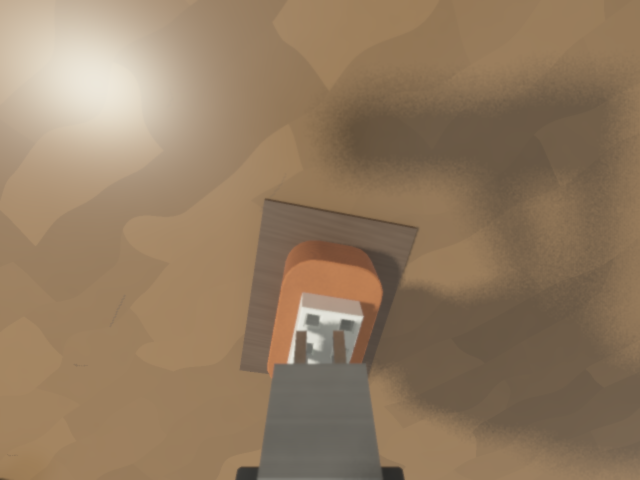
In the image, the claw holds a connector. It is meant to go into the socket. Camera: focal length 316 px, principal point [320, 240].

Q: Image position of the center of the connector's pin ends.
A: [319, 358]

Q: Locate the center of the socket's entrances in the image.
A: [322, 351]

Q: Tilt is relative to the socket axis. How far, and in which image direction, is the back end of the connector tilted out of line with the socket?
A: 2° to the left

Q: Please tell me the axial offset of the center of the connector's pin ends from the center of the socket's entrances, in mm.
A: 3.5 mm

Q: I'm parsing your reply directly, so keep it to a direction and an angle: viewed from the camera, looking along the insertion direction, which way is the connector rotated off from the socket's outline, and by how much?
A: counterclockwise 12°

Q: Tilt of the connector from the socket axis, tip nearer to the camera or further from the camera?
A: Nearer

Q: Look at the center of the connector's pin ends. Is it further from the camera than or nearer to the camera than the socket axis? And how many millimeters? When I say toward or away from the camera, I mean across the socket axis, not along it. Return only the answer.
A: Further, 0.1 mm

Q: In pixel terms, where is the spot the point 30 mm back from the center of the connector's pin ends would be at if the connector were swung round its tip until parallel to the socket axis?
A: [323, 441]

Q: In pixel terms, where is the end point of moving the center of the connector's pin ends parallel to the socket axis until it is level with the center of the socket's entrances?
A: [319, 351]
